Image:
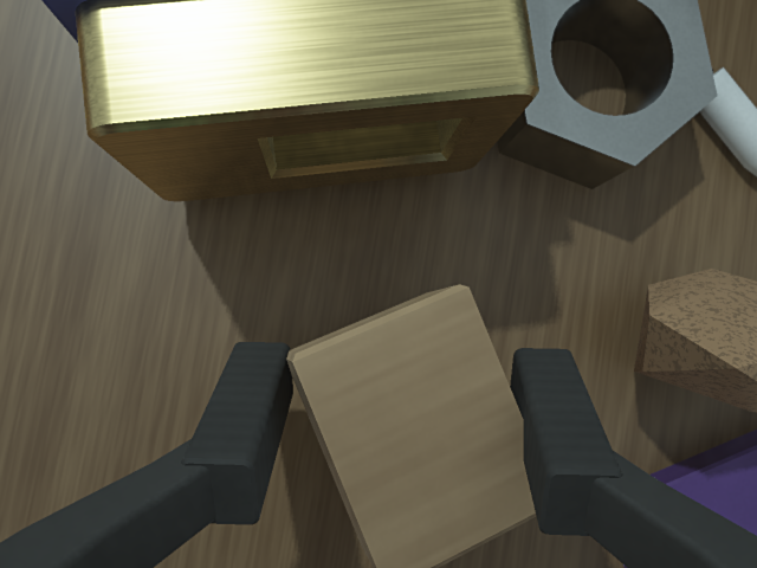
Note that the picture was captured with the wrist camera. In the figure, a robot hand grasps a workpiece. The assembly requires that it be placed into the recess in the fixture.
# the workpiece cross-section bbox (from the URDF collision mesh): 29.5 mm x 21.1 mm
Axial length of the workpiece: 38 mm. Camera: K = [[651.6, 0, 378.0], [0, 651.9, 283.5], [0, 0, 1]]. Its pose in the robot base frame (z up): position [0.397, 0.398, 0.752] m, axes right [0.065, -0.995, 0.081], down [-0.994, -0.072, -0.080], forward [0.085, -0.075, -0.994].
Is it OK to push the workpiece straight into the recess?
Not yet. Swing the workpiece's back end 15° to the left and 4° toward the viewer, pivoting on its leading end. Turn it 7° anticlockwise, as seen from its back end. Shift the workpiece 2.8 mm to the right and 1.4 mm toward the viewer. Then slide it straight in.
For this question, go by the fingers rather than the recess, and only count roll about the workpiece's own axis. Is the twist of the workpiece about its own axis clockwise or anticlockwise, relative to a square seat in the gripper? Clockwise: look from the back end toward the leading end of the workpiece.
Clockwise
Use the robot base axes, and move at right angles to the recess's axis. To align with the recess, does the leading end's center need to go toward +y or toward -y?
-y
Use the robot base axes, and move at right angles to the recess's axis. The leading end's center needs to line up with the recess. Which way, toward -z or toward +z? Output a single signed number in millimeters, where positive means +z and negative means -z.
+1.6
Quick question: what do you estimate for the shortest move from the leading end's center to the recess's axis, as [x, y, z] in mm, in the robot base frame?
[0.5, -2.7, 1.6]
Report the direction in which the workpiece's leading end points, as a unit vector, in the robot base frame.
[0.90, 0.44, 0.04]
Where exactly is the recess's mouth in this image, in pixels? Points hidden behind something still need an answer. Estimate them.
[364, 150]
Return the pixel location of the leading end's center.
[368, 319]
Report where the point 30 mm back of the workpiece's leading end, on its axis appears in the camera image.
[436, 486]
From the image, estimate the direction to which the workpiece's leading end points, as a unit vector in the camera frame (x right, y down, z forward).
[-0.38, -0.93, 0.00]
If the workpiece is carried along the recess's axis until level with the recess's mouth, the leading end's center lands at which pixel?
[347, 155]
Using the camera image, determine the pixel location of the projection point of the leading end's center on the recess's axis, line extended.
[385, 317]
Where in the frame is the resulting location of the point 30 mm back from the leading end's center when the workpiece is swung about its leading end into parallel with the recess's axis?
[391, 501]
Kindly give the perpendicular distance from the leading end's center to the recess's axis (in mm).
3.2 mm
